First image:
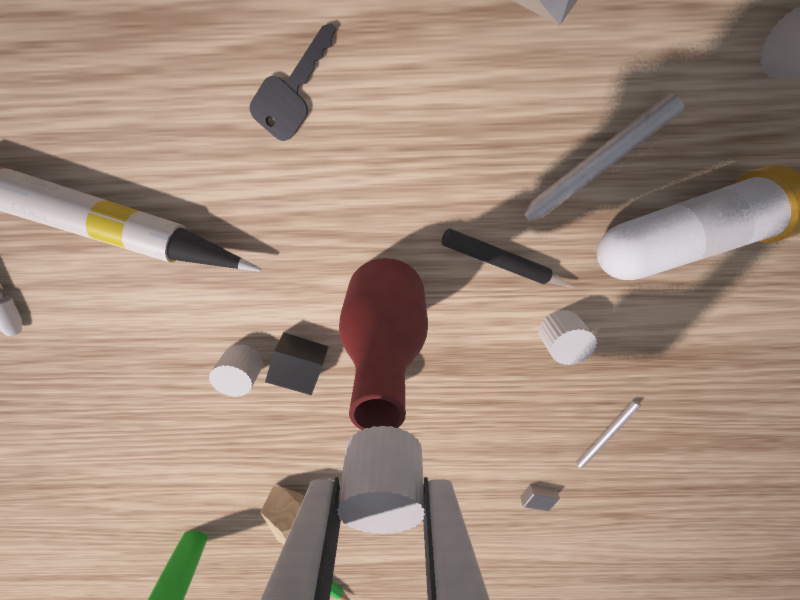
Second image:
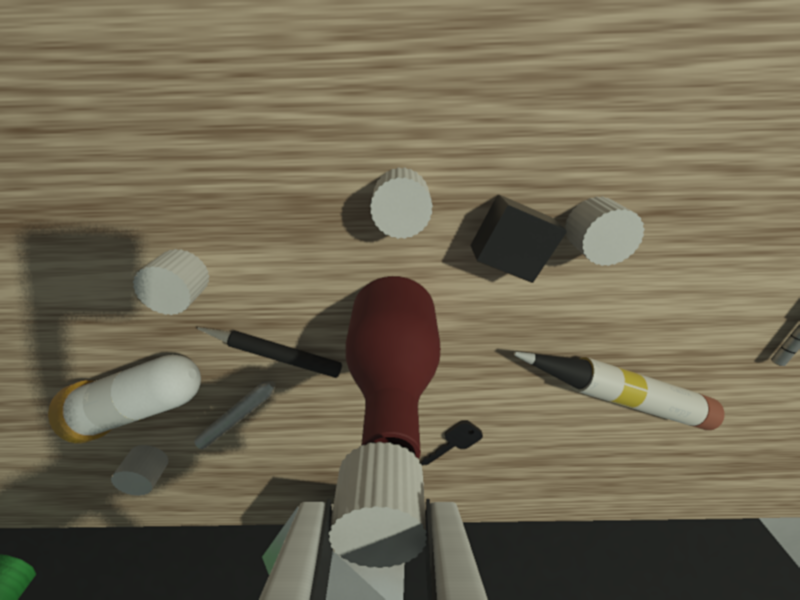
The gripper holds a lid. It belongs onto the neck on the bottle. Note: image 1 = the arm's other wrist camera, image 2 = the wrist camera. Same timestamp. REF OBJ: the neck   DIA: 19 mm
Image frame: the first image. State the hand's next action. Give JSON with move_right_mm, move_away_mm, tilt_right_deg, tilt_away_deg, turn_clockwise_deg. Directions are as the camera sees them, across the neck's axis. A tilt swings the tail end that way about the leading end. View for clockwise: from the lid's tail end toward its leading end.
{"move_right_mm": -2.8, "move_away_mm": -4.0, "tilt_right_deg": 0, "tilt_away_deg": -4, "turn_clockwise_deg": 0}
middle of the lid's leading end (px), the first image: (384, 449)
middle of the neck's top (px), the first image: (377, 415)
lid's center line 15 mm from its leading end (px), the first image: (381, 498)
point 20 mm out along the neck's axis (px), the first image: (373, 471)
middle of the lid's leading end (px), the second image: (380, 472)
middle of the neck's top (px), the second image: (390, 453)
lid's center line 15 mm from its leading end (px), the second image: (378, 523)
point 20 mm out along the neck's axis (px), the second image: (389, 517)
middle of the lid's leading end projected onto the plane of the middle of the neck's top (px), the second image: (382, 444)
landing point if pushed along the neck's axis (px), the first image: (385, 424)
